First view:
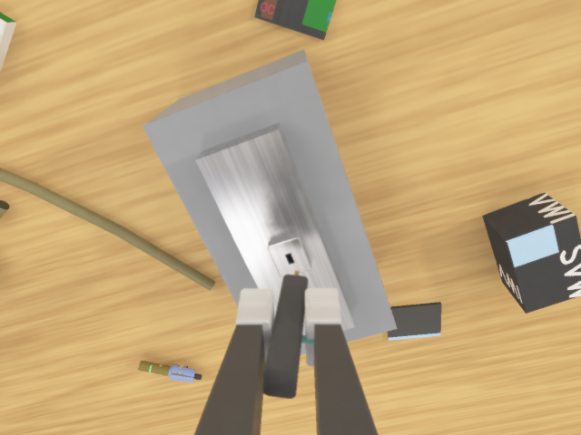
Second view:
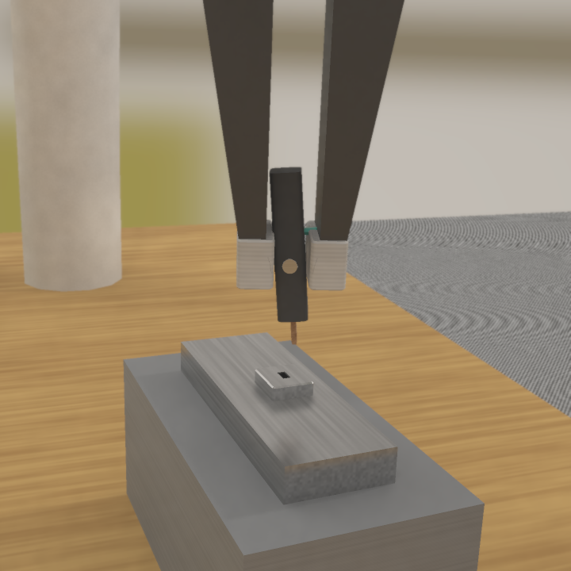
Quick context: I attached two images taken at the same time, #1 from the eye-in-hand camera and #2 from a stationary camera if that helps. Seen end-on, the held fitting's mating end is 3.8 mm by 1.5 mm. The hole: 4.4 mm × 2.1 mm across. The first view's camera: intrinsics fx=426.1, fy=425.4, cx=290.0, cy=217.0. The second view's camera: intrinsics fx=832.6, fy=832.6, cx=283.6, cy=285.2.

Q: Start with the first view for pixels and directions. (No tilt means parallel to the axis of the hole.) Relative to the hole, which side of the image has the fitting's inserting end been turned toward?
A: Right

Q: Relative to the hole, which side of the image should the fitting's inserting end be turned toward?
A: Left

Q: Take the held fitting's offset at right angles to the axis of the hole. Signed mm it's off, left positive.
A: -2.7 mm

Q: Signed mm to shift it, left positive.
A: 2.7 mm

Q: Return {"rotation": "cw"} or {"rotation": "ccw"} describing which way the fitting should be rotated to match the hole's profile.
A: {"rotation": "ccw"}
